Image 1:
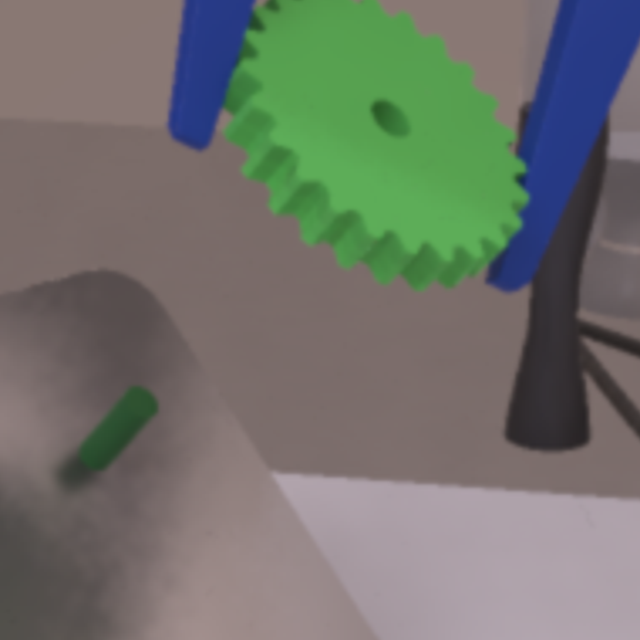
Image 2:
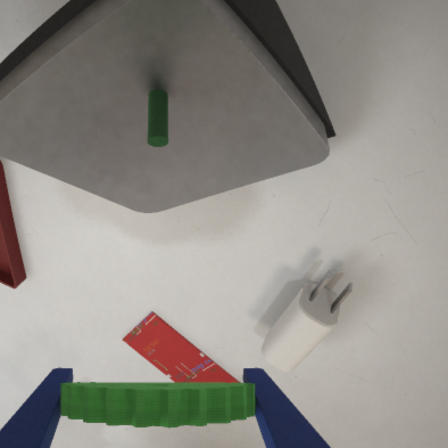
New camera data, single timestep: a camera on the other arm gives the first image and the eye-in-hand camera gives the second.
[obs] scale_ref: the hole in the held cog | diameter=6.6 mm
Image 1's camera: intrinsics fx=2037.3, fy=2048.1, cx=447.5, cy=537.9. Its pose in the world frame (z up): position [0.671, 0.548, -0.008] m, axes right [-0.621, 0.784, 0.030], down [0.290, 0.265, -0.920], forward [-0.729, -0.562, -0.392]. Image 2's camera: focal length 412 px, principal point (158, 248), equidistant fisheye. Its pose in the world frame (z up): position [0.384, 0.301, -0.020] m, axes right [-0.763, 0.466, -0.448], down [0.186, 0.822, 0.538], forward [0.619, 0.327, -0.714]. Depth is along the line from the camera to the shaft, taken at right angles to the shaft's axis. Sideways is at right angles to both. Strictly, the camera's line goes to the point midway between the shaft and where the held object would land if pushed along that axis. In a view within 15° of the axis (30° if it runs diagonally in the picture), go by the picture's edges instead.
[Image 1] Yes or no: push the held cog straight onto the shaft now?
Yes. It's lined up and straight, so push it straight on.
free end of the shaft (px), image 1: (141, 401)
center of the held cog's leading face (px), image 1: (362, 150)
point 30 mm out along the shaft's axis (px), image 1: (231, 299)
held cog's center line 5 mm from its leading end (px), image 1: (381, 129)
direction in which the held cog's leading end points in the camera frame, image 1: [-0.56, 0.48, 0.67]
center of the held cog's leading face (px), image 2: (158, 385)
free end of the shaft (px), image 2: (157, 141)
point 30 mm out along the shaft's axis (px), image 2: (157, 239)
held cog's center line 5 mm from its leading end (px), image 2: (158, 405)
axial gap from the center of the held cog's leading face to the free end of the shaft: 68 mm
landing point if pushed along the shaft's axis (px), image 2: (158, 141)
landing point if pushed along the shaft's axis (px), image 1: (142, 402)
